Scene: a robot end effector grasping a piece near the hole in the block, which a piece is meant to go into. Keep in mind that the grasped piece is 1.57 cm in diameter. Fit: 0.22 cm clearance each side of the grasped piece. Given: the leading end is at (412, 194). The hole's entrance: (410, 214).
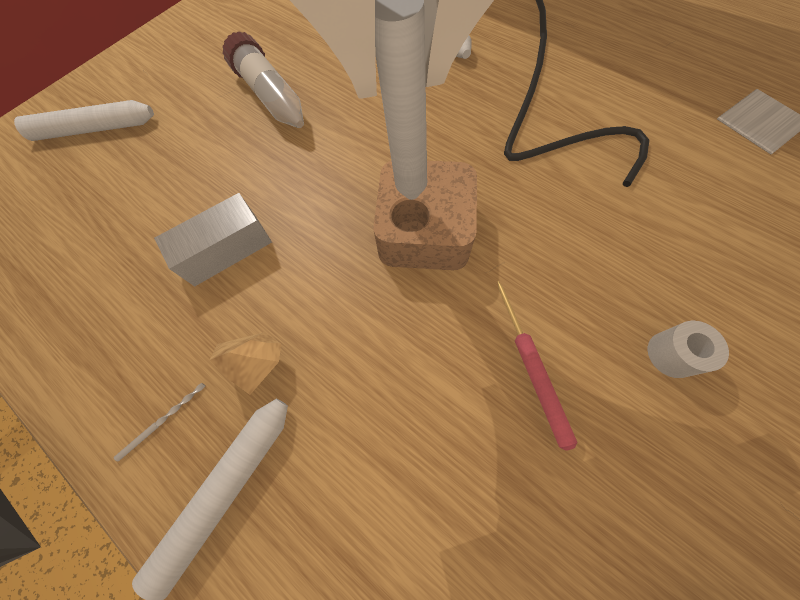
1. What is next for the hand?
Swing the piece's upper end 3° to the right and 2° away from the viewer, pivoting on its leading end. Move the piece 6 mm toward the viewer. Then guide it straight in.
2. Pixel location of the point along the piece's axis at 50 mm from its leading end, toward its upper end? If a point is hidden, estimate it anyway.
(405, 112)
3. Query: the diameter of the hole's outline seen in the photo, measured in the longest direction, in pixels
38 px
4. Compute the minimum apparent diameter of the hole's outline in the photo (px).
32 px
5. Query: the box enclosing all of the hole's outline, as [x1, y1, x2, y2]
[391, 198, 429, 230]
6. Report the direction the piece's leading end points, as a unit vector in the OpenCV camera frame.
[0.08, 0.33, 0.94]
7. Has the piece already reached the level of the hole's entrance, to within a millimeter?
no
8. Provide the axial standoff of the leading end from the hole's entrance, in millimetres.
9 mm
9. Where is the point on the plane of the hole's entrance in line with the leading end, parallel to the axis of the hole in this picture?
(412, 204)
